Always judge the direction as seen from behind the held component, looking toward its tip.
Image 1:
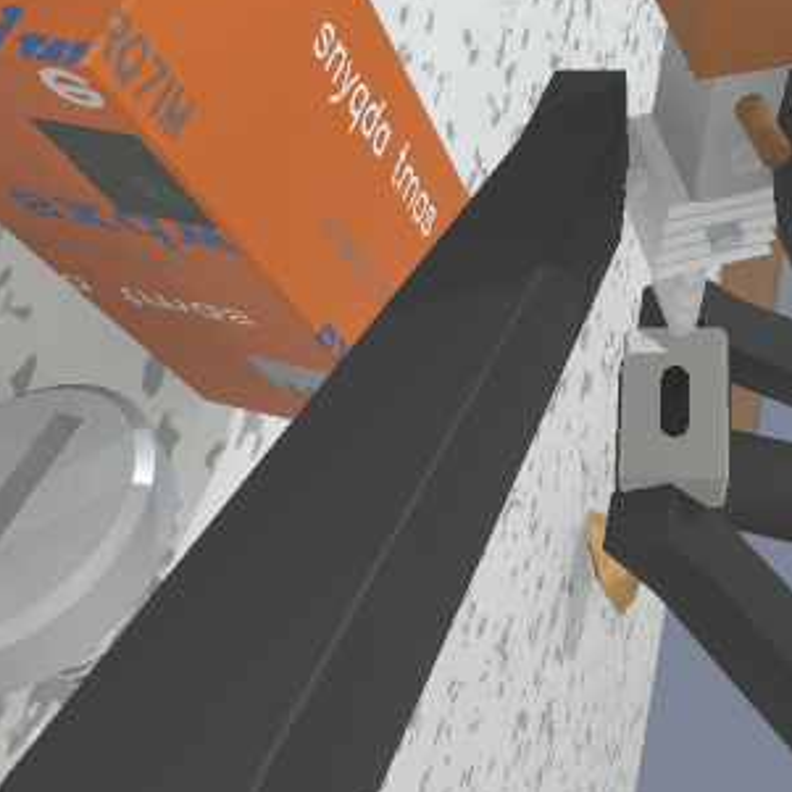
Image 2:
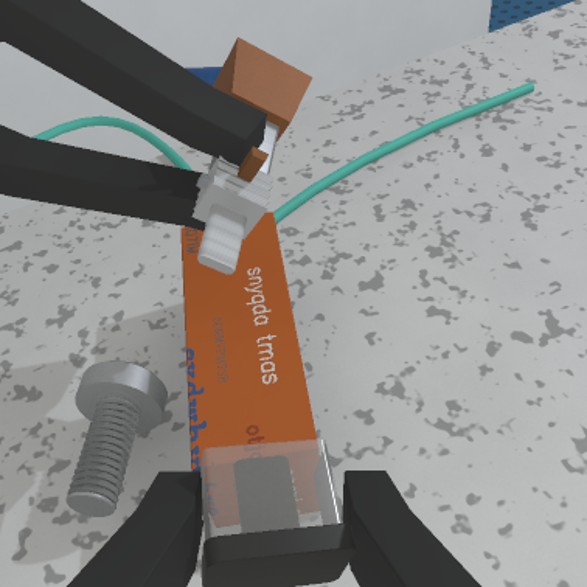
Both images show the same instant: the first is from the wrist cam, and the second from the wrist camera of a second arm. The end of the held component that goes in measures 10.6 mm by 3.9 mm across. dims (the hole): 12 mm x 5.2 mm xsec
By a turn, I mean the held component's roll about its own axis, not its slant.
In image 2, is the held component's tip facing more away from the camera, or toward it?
toward

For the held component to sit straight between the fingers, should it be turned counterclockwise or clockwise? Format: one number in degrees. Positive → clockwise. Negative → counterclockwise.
21
